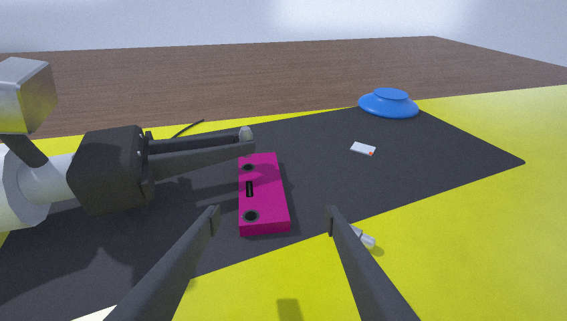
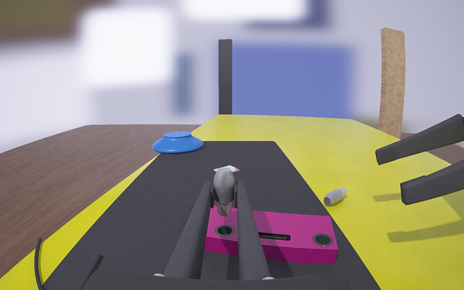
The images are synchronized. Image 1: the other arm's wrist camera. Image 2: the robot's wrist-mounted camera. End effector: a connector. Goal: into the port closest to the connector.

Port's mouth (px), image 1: (248, 167)
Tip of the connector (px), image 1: (247, 156)
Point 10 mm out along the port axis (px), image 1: (247, 160)
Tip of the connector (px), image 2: (224, 213)
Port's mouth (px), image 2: (224, 230)
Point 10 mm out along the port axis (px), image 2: (224, 220)
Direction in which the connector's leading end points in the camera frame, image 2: [0.00, 0.97, 0.25]
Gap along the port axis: 16.1 mm
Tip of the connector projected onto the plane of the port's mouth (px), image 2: (224, 230)
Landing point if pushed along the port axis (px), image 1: (248, 167)
